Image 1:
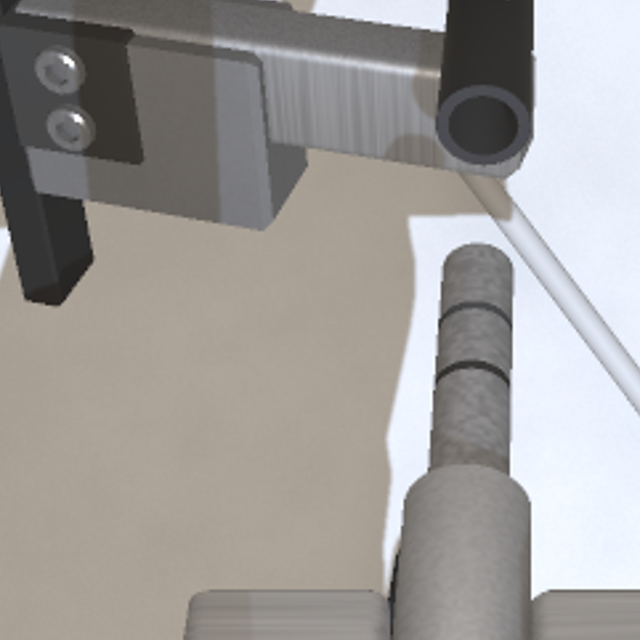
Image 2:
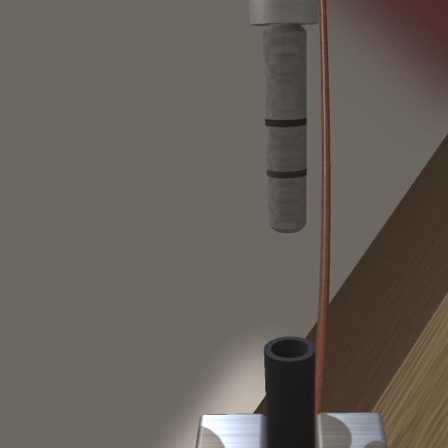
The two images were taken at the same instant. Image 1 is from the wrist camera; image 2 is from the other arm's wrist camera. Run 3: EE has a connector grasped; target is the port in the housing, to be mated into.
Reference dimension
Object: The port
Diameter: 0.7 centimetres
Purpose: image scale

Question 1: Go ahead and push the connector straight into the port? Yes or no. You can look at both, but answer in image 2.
Yes. It's lined up and straight, so guide it straight in.
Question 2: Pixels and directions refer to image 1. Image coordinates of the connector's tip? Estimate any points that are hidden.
(478, 264)
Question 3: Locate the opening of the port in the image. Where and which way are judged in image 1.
(483, 125)
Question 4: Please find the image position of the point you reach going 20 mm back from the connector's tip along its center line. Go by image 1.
(471, 418)
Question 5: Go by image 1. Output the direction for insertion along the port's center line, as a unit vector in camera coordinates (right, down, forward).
[0.06, -0.65, 0.76]
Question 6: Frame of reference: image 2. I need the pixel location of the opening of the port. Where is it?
(289, 348)
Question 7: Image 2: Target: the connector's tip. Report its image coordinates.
(287, 229)
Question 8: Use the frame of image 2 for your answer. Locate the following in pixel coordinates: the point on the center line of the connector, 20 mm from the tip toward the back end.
(285, 99)
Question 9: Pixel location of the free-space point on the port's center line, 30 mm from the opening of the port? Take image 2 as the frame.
(287, 184)
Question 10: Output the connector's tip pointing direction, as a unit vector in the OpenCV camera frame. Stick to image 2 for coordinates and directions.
[0.02, 0.89, 0.45]
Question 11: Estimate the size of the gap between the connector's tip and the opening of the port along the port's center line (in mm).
22.6 mm
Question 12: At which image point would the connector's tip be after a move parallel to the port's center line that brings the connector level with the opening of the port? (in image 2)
(289, 347)
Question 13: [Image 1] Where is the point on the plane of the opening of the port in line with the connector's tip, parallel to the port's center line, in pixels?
(486, 124)
